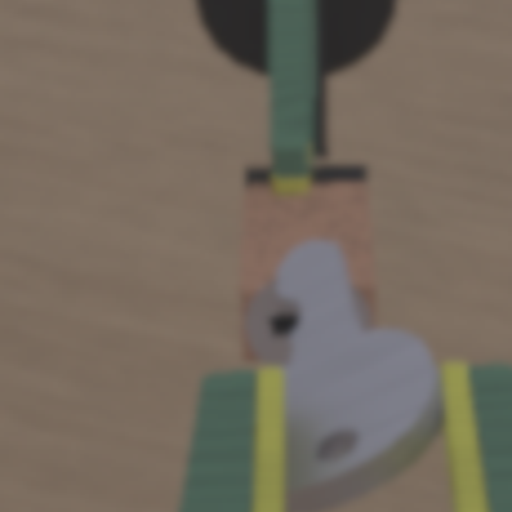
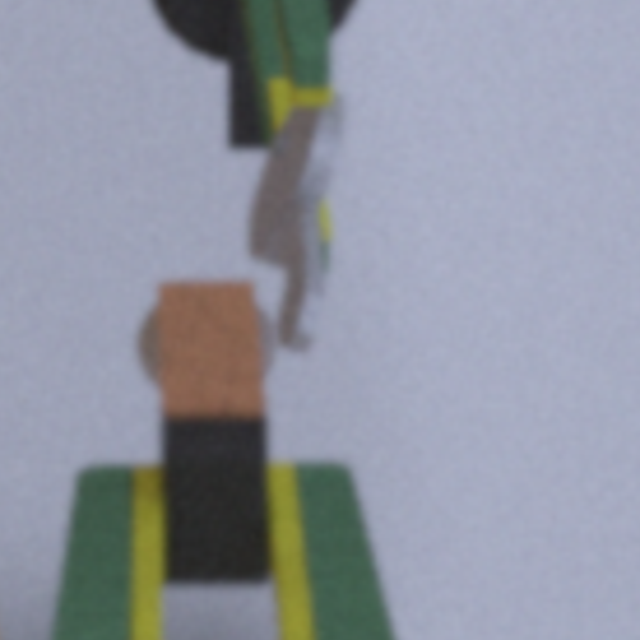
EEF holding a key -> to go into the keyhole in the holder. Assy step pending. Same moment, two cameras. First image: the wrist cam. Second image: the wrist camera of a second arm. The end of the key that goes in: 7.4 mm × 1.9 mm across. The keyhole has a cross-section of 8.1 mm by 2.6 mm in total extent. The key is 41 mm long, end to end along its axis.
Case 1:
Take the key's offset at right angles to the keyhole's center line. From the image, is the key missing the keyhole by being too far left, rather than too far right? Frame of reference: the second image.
No
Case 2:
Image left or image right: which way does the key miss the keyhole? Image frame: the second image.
Image right
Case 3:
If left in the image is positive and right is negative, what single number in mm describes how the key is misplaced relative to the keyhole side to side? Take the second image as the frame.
-9.0 mm
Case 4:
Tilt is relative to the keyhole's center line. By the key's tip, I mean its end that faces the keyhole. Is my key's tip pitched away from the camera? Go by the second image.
Yes.
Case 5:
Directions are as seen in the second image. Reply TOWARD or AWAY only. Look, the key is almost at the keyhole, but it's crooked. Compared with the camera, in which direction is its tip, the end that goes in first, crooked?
AWAY
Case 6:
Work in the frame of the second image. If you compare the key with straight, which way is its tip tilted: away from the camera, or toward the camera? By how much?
Away from the camera, 4.6 degrees
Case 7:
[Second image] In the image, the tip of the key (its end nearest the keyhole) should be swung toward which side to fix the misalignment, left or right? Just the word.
right
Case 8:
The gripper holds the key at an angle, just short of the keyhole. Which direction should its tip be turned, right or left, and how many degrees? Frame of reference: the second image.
Right, 3.1 degrees
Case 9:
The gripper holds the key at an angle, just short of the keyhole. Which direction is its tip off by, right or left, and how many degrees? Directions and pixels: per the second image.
Left, 3.1 degrees
